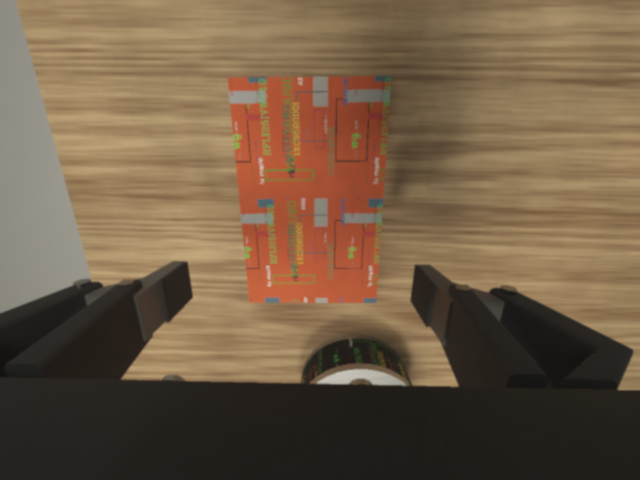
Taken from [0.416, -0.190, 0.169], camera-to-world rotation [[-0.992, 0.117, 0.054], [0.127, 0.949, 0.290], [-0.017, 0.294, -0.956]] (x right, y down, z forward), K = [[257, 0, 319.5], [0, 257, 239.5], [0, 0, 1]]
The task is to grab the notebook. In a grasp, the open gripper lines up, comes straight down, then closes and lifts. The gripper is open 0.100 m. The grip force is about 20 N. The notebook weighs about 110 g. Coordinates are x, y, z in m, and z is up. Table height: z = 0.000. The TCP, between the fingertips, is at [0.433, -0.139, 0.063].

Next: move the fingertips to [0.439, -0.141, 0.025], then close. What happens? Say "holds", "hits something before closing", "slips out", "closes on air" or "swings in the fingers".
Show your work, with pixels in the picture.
Open fingertips: [213, 250] and [381, 252]
Their height above the table: 0.025 m
Way in: clear.
Between the pads: nothing. They close 0.013 m short of it.
Answer: closes on air
